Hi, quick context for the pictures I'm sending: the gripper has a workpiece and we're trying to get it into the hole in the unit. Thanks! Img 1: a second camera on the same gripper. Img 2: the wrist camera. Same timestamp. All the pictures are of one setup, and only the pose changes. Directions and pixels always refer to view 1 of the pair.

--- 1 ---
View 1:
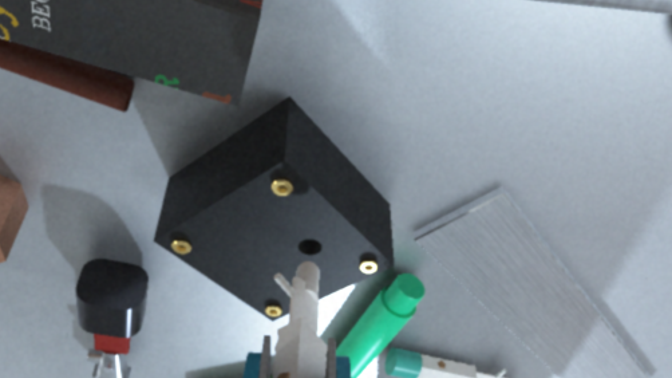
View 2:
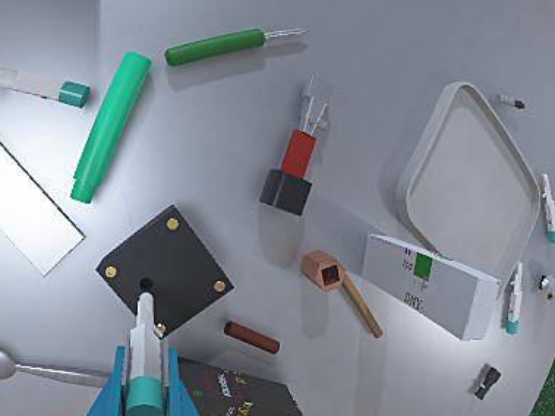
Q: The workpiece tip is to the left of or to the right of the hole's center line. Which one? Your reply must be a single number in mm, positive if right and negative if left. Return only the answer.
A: -0.3
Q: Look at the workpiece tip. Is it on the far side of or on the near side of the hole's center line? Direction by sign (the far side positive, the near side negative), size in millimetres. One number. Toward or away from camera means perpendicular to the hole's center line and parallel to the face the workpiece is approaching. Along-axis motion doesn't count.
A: -2.8
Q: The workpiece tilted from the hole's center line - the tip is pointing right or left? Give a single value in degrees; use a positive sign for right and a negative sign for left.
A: 1
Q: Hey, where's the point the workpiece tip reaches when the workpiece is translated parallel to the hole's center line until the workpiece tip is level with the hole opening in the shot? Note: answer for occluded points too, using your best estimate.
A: (309, 240)

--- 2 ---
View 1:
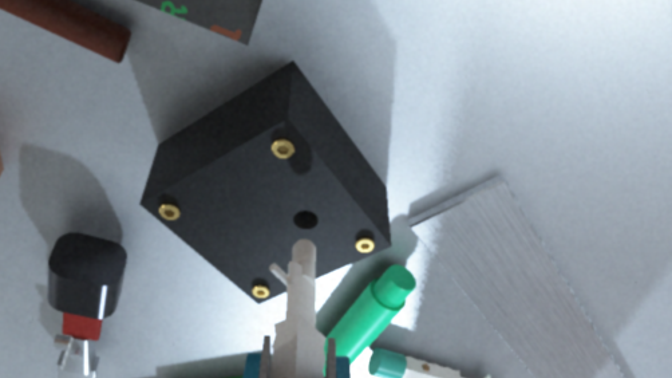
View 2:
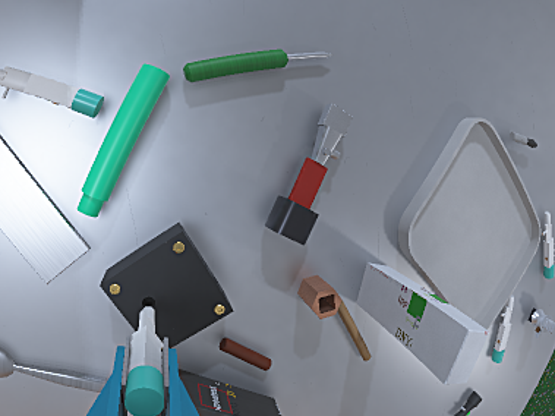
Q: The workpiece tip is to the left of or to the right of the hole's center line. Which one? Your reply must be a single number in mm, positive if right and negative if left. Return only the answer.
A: 0.0
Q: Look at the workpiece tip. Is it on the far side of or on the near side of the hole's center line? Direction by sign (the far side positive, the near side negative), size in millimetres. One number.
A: 0.0
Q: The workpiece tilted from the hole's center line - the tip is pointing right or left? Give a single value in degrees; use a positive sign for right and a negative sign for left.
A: 0
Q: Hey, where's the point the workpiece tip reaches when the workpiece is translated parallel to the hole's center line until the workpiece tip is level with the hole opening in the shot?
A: (305, 220)
